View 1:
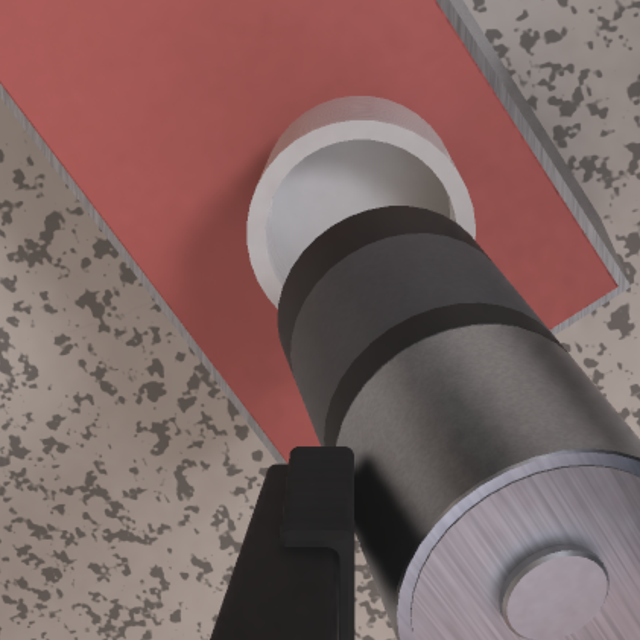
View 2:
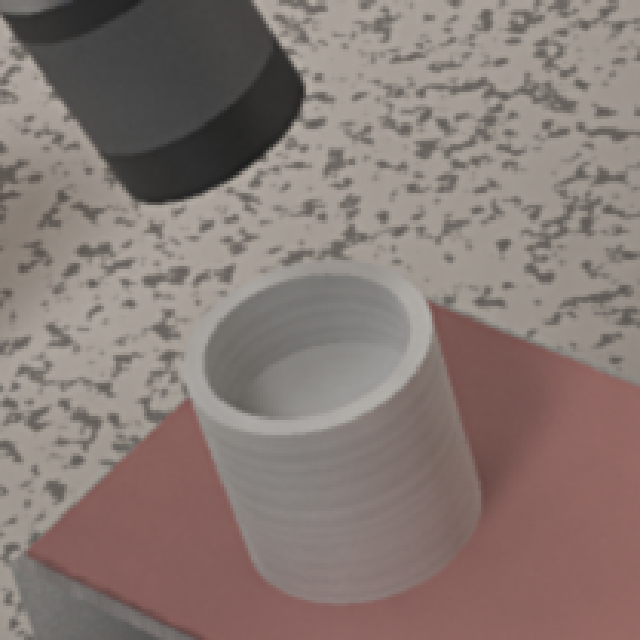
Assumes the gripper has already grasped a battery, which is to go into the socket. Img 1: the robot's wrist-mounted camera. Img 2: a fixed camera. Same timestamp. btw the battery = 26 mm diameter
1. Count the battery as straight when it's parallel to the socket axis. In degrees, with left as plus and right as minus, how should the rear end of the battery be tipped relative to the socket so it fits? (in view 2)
-14°
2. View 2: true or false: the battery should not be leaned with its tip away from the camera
false
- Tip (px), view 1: x=385, y=308
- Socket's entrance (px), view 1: x=361, y=235
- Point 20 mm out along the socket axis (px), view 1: x=362, y=269
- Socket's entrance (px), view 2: x=307, y=344
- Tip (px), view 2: x=215, y=137
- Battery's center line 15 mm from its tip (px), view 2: x=150, y=40
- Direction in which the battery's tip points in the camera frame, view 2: [0.40, 0.65, 0.64]
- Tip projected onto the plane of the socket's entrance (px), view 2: x=287, y=348
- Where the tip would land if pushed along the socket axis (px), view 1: x=378, y=239
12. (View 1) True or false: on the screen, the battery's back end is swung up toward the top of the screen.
False
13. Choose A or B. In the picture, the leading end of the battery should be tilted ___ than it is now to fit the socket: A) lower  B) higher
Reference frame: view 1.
A
